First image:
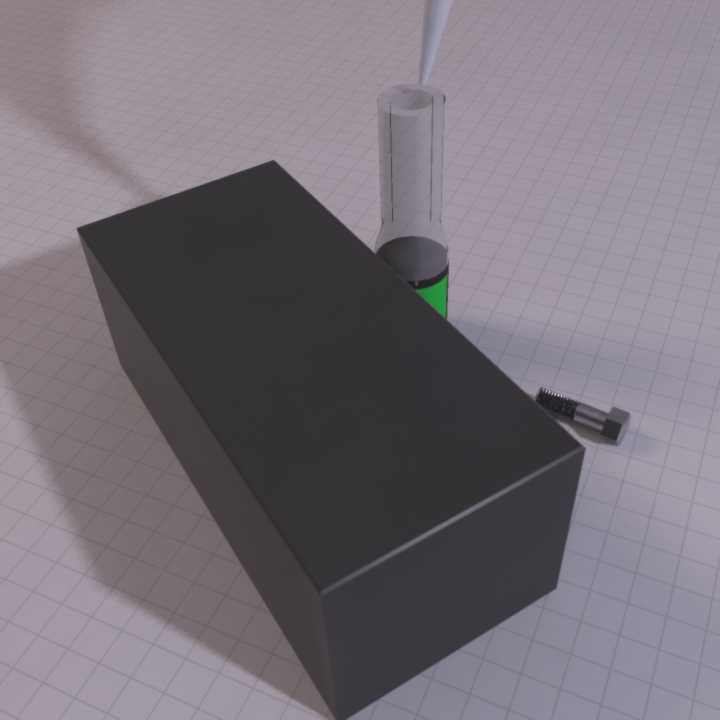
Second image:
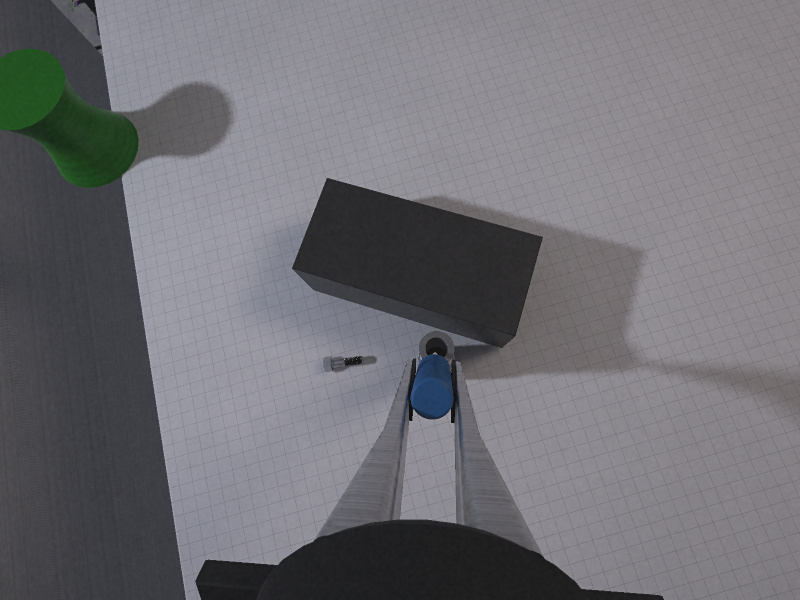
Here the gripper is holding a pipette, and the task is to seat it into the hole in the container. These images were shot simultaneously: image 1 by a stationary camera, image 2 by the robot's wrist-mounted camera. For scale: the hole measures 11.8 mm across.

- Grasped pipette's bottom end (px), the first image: (422, 83)
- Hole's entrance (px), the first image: (411, 99)
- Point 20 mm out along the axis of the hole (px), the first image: (411, 26)
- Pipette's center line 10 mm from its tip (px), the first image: (429, 45)
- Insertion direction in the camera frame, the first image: [0.04, 0.72, 0.69]
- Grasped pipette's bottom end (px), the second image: (435, 354)
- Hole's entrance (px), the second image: (436, 348)
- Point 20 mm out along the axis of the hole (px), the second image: (437, 343)
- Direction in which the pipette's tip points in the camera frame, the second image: [0.08, -0.06, 0.99]
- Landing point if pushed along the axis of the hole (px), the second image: (435, 355)
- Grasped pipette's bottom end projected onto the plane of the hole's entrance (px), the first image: (422, 95)
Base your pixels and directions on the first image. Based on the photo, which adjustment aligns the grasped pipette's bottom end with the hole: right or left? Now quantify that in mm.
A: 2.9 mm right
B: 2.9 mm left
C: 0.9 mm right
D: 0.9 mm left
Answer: B
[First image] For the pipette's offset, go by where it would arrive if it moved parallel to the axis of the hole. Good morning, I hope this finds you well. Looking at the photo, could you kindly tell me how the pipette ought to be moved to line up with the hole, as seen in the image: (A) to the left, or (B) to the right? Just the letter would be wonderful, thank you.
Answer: A
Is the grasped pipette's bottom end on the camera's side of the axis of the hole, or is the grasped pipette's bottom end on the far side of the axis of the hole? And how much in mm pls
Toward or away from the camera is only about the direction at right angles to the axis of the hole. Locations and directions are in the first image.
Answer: 2.4 mm to the far side
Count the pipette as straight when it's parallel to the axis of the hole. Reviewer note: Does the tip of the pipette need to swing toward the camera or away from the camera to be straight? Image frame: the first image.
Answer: The tip needs to swing 12° away from the camera.
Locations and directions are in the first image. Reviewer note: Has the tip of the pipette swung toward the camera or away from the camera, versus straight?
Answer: The tip has swung 12° toward the camera.
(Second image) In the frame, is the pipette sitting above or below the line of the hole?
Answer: Below
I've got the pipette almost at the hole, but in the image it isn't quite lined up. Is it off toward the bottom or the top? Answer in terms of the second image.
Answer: bottom
